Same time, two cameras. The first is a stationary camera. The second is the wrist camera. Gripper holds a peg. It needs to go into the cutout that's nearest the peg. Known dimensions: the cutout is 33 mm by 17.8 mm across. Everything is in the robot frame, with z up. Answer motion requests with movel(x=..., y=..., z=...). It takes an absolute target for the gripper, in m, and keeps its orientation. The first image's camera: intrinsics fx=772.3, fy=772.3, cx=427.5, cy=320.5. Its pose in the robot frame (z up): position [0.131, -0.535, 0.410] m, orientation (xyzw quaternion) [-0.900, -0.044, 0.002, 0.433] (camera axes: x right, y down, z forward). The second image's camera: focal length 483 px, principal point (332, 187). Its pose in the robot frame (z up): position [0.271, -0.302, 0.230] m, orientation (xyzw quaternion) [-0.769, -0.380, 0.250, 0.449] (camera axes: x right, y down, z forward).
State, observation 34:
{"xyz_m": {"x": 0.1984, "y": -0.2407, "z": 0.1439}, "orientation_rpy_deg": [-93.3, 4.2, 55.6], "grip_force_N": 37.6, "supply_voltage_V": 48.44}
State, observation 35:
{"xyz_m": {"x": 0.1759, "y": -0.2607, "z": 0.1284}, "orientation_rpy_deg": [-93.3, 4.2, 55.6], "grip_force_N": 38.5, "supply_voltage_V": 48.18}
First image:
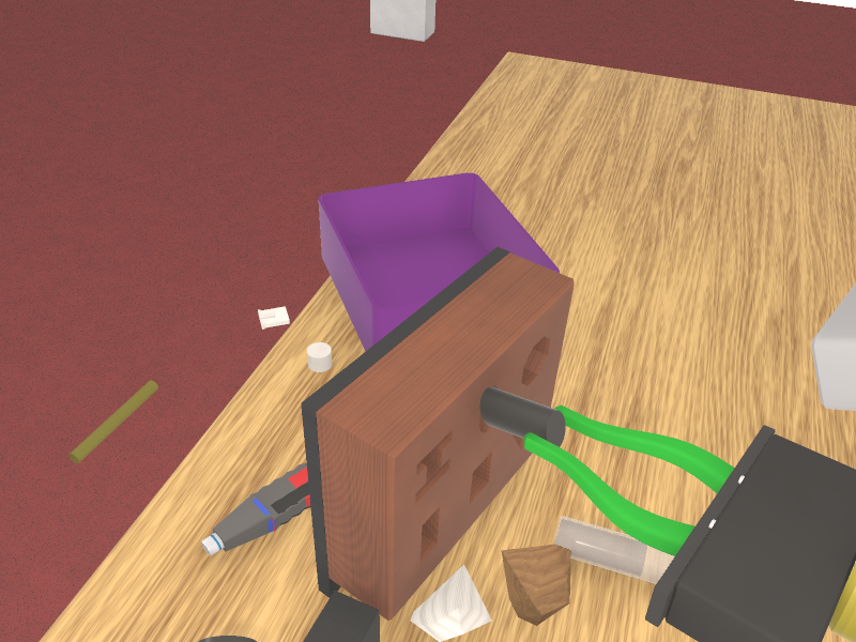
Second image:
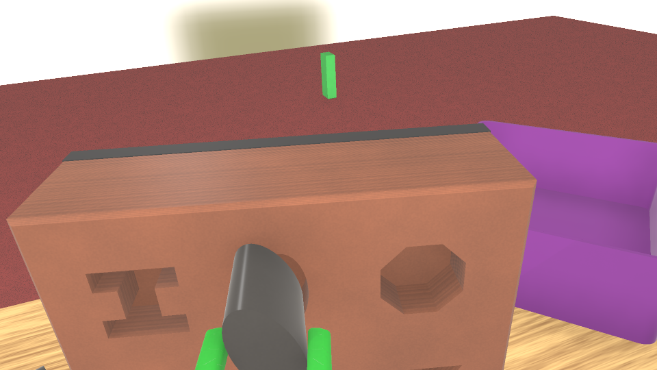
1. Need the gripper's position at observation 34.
{"x": 0.1984, "y": -0.2407, "z": 0.1439}
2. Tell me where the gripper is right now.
{"x": 0.1759, "y": -0.2607, "z": 0.1284}
